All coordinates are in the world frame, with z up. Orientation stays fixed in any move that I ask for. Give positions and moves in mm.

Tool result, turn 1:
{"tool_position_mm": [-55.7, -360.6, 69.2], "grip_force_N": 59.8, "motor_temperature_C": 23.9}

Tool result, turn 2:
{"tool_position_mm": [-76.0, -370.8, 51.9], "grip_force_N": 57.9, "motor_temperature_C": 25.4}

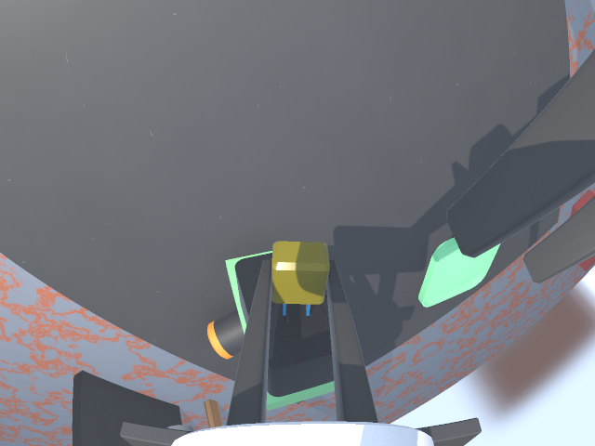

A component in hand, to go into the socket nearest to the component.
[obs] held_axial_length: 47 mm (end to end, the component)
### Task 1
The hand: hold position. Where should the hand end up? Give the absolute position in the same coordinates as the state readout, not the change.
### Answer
[-76.0, -370.8, 51.9]

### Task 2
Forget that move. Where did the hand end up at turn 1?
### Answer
[-55.7, -360.6, 69.2]

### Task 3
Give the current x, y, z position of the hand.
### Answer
[-76.0, -370.8, 51.9]
